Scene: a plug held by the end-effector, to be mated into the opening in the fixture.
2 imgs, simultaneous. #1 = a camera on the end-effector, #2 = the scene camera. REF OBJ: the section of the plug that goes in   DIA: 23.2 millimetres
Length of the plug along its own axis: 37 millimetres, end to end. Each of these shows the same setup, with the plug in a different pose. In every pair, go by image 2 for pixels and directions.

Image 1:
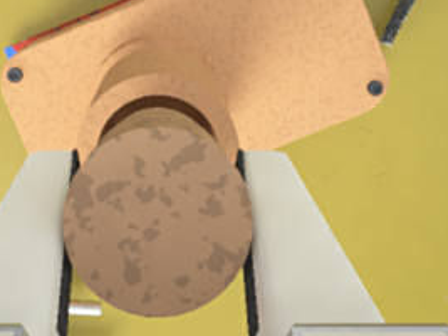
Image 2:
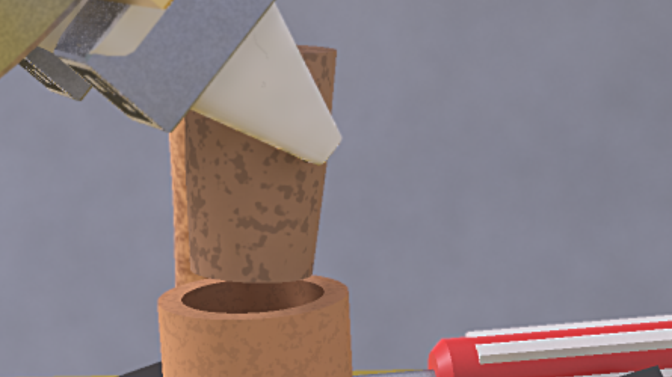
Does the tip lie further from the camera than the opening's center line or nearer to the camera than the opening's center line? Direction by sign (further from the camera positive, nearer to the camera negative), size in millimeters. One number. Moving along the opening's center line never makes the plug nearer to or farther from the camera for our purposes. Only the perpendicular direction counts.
0
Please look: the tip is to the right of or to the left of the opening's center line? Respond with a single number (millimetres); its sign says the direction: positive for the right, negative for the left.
0
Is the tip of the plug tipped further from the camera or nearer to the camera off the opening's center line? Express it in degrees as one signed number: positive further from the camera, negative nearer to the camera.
-2
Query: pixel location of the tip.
(251, 270)
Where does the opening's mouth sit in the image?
(252, 295)
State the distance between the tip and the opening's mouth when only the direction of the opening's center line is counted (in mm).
4

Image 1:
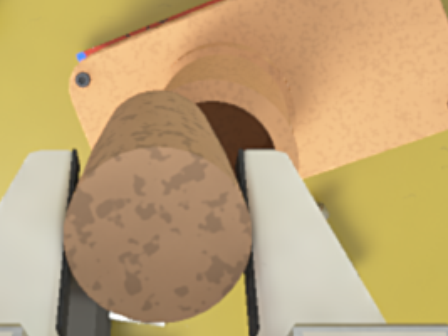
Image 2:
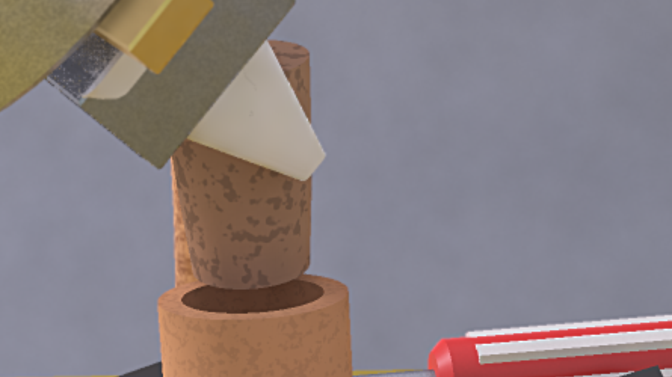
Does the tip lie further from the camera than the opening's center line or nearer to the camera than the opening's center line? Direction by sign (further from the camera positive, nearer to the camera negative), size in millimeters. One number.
11
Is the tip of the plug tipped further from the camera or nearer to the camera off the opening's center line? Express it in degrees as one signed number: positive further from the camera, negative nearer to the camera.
9
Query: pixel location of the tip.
(251, 266)
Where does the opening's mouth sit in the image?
(252, 295)
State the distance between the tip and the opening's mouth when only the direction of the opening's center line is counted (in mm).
2

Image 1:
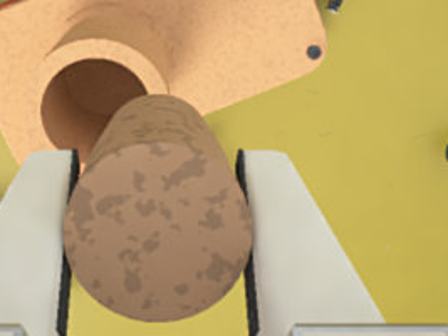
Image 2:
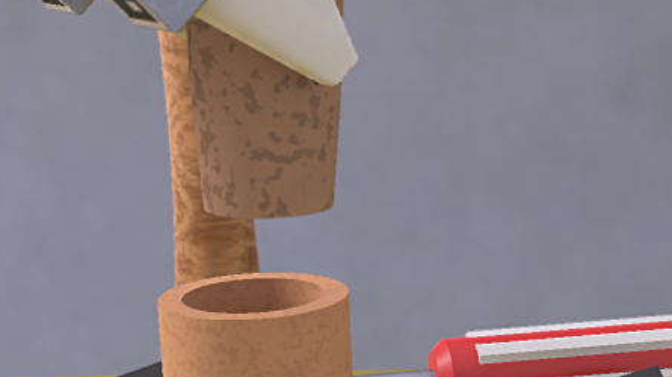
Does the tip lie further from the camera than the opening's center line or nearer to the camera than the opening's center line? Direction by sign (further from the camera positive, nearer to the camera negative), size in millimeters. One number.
-13
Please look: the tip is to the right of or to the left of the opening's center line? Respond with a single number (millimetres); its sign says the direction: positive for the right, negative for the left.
3
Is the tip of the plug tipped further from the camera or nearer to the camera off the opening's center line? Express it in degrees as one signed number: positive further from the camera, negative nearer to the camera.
-1
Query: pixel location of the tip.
(268, 206)
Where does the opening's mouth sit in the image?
(252, 295)
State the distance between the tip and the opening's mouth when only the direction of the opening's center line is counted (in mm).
17

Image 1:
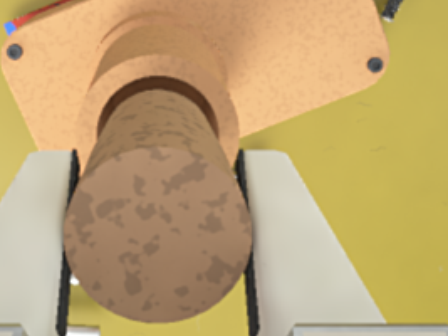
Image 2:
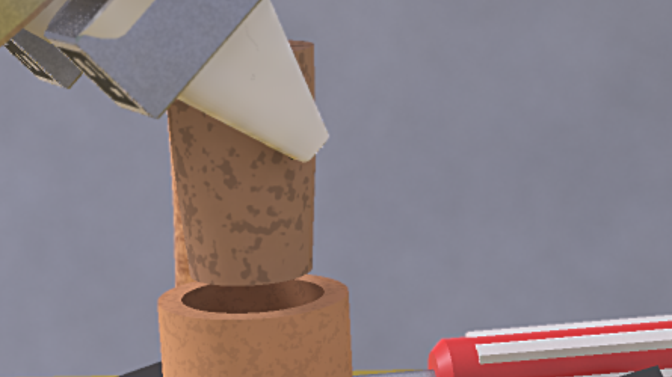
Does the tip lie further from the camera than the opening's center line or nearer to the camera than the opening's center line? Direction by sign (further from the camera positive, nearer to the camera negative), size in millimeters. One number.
0
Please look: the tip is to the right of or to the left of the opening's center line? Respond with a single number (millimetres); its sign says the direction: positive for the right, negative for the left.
0
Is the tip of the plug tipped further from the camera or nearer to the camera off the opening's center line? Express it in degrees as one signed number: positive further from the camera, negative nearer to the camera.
0
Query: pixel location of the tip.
(250, 271)
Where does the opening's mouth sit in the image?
(252, 295)
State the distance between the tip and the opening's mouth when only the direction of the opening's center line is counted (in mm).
4
